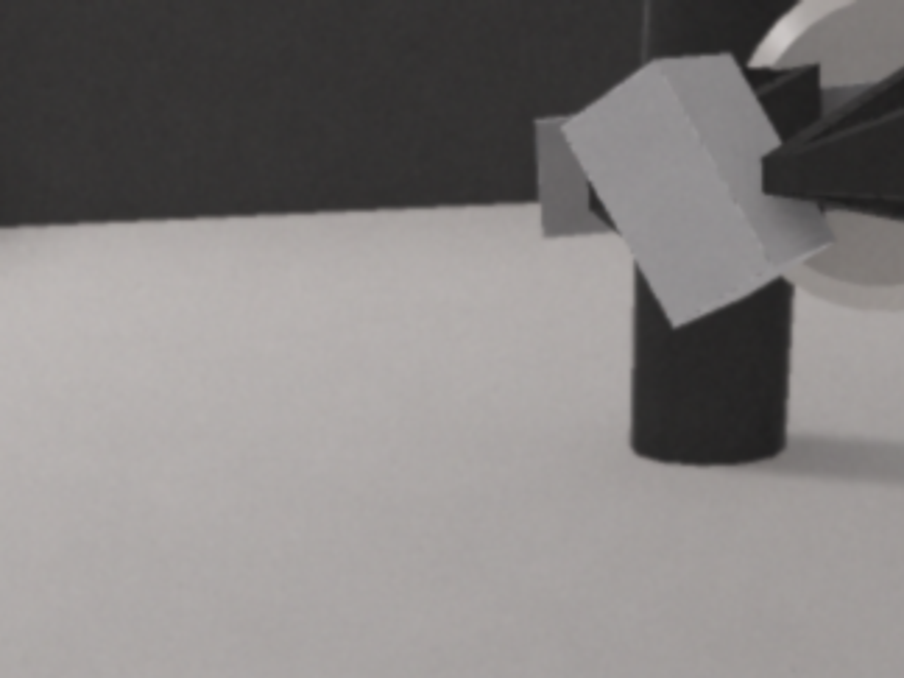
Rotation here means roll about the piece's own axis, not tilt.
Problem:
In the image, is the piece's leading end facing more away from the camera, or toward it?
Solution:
Toward
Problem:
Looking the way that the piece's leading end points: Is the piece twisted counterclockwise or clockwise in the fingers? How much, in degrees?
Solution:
Clockwise, 27°
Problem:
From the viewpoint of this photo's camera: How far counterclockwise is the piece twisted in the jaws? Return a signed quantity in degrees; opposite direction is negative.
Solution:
27
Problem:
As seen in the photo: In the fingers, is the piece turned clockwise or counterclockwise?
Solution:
Counterclockwise
